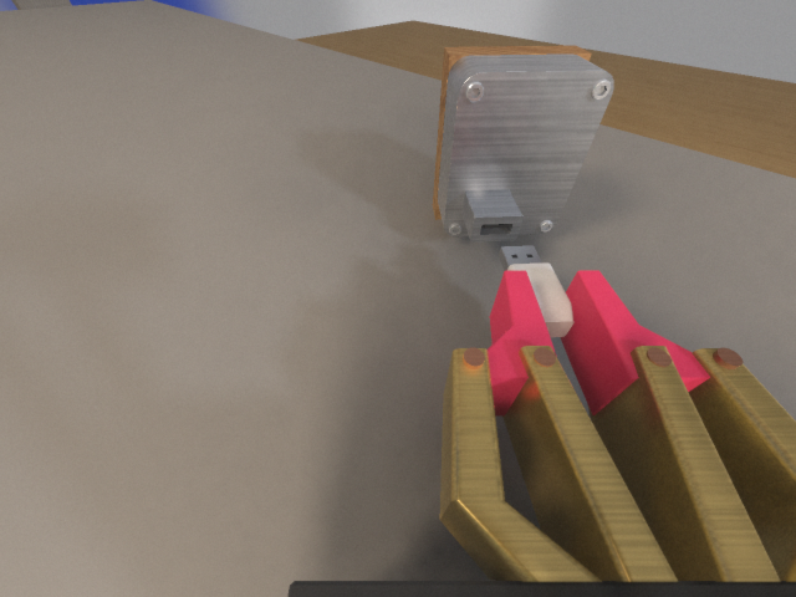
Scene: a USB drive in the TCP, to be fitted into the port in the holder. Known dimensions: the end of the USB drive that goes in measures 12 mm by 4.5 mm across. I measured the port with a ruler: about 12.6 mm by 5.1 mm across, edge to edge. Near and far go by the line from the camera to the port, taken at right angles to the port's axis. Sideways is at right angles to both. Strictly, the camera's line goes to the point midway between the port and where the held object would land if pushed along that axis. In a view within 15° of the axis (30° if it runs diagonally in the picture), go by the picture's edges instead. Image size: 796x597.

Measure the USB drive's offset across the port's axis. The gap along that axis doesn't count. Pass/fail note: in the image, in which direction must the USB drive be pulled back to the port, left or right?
Left
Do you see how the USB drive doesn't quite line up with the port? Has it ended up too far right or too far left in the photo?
It's ended up too far right.
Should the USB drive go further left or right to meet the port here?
left
